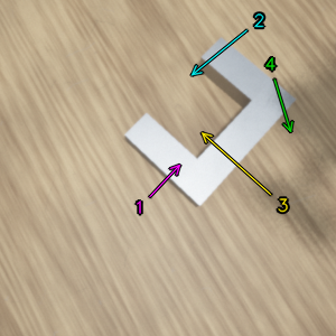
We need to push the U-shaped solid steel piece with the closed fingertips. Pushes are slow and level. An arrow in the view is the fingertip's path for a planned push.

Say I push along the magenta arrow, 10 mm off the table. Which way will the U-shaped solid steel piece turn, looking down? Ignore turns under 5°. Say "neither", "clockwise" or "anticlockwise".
neither
